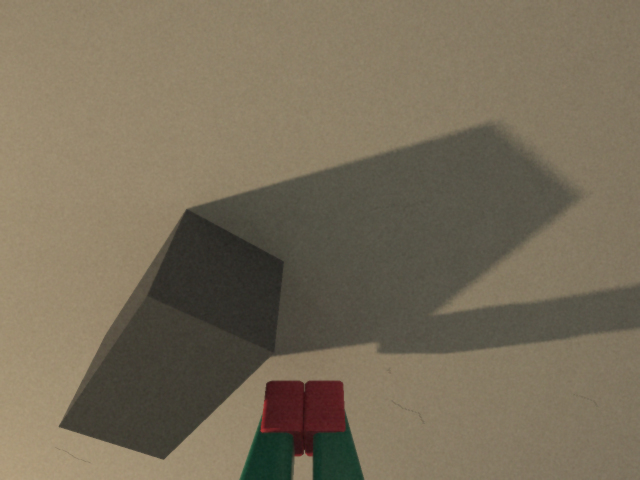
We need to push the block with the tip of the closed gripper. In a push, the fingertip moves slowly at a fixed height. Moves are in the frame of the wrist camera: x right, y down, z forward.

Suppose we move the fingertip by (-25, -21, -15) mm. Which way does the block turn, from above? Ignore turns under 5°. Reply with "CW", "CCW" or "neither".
CCW
